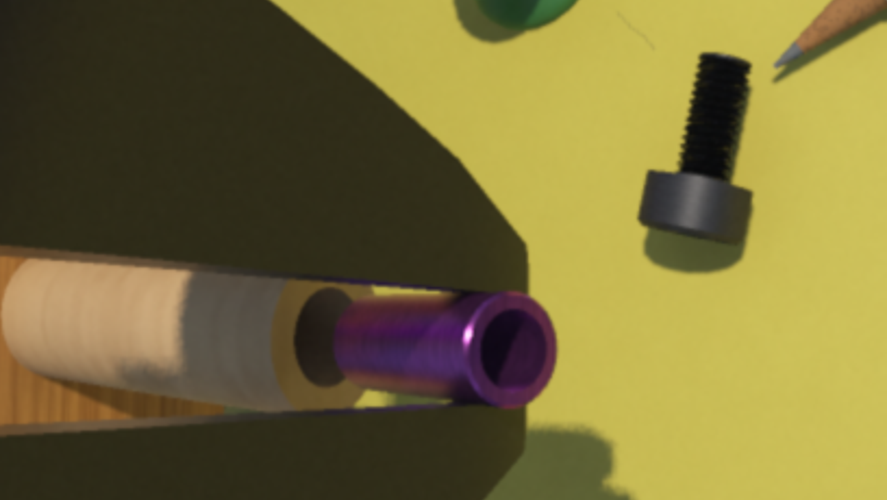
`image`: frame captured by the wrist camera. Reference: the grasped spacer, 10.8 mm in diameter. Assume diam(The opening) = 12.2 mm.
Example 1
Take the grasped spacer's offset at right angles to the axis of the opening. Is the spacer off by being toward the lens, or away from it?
Toward the lens, 4 mm.
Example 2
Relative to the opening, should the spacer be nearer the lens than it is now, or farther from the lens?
Farther
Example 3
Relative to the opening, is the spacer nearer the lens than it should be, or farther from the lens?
Nearer
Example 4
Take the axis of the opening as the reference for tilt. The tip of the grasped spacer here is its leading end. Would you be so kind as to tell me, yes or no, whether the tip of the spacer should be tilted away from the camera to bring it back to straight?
No
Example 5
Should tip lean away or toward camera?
toward
